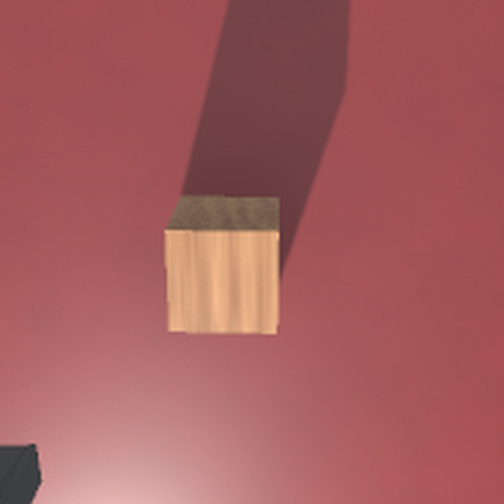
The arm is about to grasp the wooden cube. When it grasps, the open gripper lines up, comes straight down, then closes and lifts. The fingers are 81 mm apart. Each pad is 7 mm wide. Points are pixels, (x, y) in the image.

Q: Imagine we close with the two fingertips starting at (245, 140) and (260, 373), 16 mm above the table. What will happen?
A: It's held firmly, and lifts cleanly.
